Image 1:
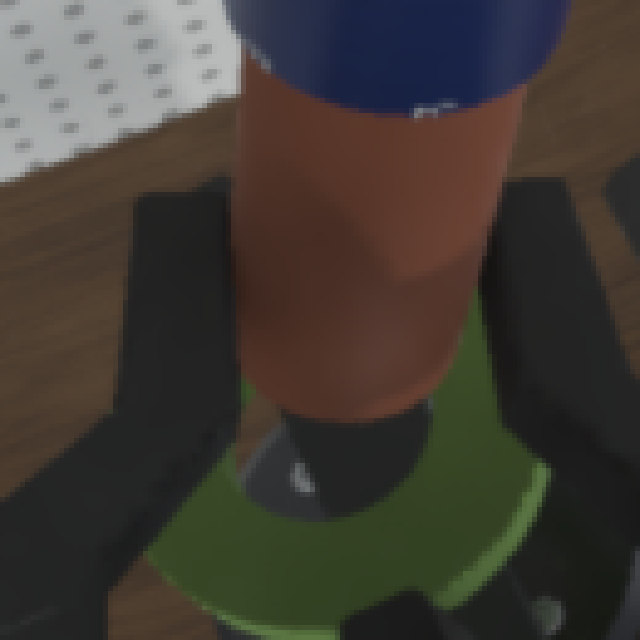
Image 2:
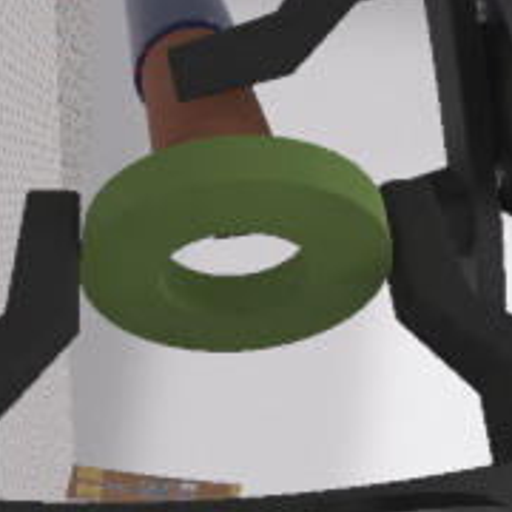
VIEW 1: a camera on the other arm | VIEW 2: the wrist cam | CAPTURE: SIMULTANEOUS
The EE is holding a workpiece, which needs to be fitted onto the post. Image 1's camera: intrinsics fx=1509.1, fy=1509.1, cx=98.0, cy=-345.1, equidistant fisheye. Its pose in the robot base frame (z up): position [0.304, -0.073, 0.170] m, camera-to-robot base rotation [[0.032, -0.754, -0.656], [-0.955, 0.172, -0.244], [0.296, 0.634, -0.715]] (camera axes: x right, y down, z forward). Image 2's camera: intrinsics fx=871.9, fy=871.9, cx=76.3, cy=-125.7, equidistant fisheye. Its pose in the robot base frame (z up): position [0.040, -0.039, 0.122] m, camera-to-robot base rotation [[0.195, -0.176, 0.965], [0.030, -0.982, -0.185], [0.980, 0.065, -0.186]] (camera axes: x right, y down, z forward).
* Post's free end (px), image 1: (342, 322)
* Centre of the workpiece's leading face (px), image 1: (322, 418)
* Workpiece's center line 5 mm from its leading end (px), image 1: (332, 432)
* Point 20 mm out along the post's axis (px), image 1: (323, 425)
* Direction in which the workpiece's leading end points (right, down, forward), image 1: [-0.32, -0.72, -0.62]
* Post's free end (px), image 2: (219, 175)
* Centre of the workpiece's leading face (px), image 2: (234, 234)
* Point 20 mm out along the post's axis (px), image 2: (237, 240)
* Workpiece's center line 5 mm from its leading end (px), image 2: (235, 260)
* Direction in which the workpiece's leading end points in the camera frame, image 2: [0.09, -0.50, 0.86]
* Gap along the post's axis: 19 mm
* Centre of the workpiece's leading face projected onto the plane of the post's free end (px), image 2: (218, 174)
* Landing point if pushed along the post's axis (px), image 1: (340, 321)
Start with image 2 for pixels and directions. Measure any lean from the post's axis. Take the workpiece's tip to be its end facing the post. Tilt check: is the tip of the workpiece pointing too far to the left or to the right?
right
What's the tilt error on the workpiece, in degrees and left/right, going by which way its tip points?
10° right
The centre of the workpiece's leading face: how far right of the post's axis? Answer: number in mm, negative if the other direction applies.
0
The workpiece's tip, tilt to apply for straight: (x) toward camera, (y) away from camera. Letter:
y
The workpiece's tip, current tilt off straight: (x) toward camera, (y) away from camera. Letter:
x
